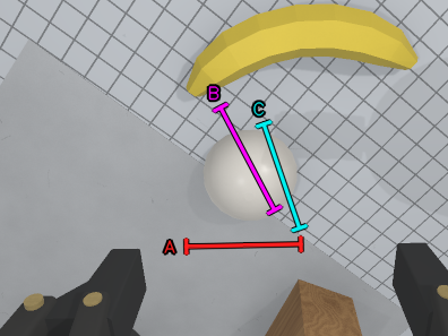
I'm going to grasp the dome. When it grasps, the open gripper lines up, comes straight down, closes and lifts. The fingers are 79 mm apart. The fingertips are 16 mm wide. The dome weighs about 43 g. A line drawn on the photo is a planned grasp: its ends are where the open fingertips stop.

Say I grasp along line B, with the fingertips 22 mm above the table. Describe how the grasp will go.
A finger hits the dome on the way in.
